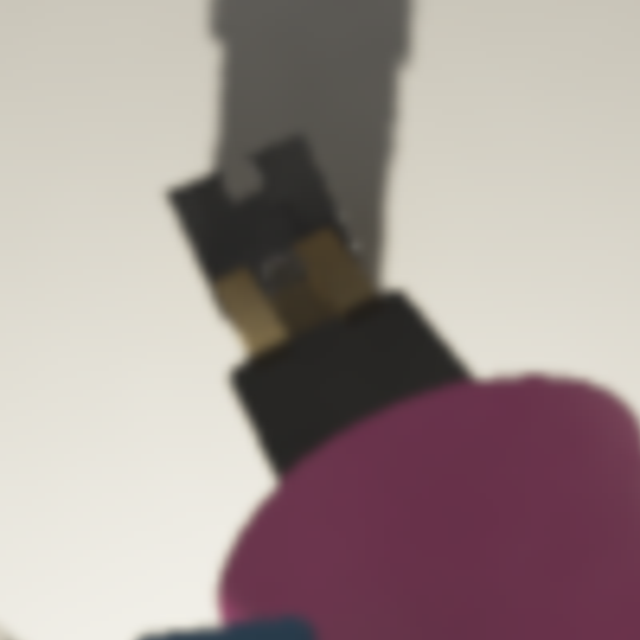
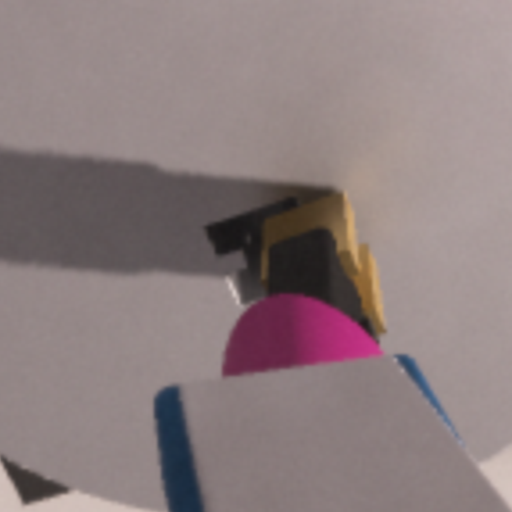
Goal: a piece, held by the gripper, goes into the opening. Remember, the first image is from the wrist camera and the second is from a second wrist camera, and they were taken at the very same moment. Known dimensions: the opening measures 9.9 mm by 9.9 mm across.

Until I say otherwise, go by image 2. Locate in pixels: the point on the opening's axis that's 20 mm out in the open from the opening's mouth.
[270, 362]

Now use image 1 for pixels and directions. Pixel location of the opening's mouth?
[262, 228]

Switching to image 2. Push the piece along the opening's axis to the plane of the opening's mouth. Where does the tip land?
[319, 235]

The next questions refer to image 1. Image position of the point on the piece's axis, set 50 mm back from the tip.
[478, 596]

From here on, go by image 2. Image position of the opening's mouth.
[267, 252]

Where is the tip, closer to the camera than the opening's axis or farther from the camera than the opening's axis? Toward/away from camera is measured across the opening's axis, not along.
Closer

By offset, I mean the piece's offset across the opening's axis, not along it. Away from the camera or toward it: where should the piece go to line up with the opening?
Away from it

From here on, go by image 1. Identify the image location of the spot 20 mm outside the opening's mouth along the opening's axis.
[265, 324]

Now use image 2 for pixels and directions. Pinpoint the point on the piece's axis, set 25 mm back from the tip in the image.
[324, 345]

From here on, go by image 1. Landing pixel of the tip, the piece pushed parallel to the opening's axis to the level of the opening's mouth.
[294, 304]

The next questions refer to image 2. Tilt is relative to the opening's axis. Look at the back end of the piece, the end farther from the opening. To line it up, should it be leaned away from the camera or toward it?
Away

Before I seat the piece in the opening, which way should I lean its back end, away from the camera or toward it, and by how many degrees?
Away from the camera, by 8.8 degrees.

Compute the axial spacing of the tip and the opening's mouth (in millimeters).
1.2 mm

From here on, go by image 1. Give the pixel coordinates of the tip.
[295, 309]

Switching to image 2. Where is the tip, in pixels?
[320, 241]

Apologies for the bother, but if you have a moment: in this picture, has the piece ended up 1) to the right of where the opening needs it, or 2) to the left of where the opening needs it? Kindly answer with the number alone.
1

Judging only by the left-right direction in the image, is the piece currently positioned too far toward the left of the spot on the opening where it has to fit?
No

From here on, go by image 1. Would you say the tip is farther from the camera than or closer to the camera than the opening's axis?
Farther

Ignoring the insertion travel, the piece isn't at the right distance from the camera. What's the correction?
Bring it closer to the camera.
